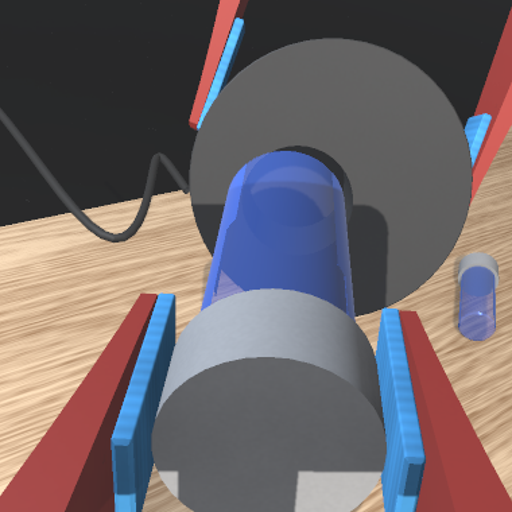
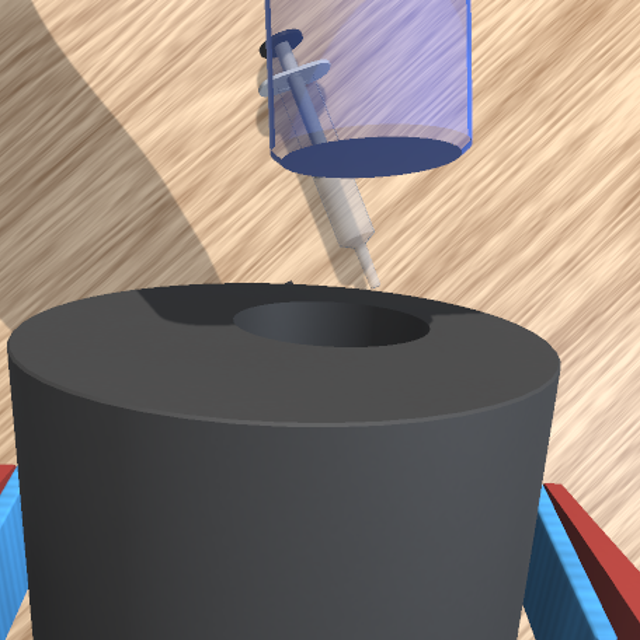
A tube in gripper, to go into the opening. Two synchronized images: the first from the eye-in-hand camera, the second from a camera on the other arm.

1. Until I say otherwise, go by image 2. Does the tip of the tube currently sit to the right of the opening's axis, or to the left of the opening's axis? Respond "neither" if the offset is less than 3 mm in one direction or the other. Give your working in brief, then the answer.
Tip at (370, 159), opening at (331, 321)
Gap along the axis ≈ 20.8 mm
Pushed straight in, it lands at (358, 326)
Its miss has a component of 27.8 px to the right
Scale that way ≈ 7.59 px/mm
Offset = 27.8 / 7.59 = 3.7 mm
So: Right
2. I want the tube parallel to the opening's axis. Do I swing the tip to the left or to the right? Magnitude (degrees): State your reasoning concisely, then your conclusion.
Tip at (370, 159)
10 mm back along its center line: (368, 74)
If it were straight, that would be at (376, 70)
The difference has a component of 7.5 px to the left
At about 8.44 px/mm, that's 7.5 / 8.44 = 0.9 mm
Its tail end leans asin(0.9 / 10) = 5° that way, so its tip points to the right
So: 5° left
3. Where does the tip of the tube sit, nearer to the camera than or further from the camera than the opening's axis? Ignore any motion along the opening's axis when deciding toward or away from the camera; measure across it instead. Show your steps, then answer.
Tip at (370, 159), opening at (331, 321)
Gap along the axis ≈ 20.8 mm
Pushed straight in, it lands at (358, 326)
Its miss has a component of 3.1 px nearer to the camera
Scale that way ≈ 1.73 px/mm
Offset = 3.1 / 1.73 = 1.8 mm
So: Nearer
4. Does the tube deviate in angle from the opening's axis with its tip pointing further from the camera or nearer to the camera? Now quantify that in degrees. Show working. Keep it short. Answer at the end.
If it were straight, the tube would be seen about 88° from end-on
It's seen about 102° from end-on
Its tail end leans 102 - 88 = 14° further from the camera, so its tip points nearer to the camera
So: 14° nearer
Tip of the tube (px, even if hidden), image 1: (285, 204)
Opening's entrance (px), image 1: (297, 201)
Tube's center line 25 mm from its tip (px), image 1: (281, 264)
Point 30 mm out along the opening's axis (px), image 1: (298, 228)
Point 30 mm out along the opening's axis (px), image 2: (344, 77)
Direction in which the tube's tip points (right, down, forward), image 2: [0.03, 0.99, 0.10]
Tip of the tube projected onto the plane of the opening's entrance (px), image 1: (286, 188)
